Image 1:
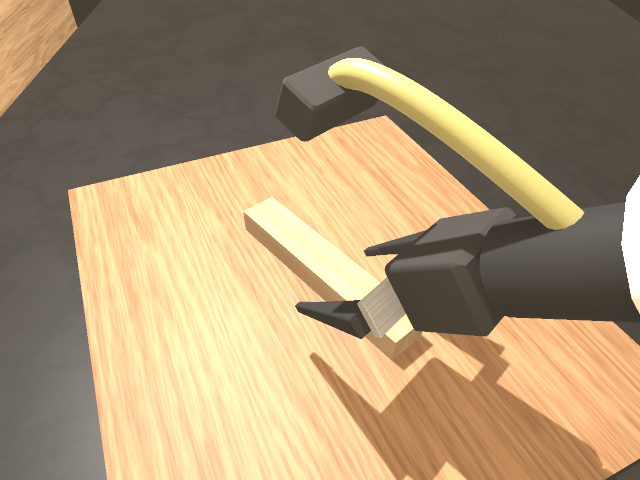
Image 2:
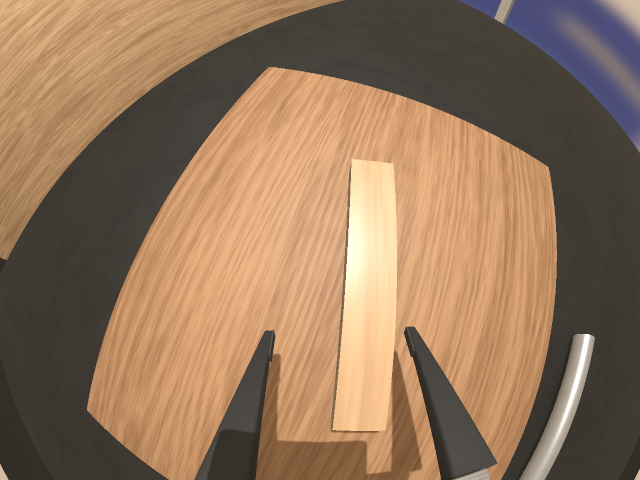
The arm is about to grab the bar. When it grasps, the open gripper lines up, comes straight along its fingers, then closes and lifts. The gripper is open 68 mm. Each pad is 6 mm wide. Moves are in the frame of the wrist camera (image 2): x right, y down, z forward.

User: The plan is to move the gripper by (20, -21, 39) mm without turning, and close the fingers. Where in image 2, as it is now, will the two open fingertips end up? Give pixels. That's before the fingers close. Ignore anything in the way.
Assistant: (315, 281) and (416, 278)

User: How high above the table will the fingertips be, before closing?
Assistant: 8 mm

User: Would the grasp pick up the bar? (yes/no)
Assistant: yes
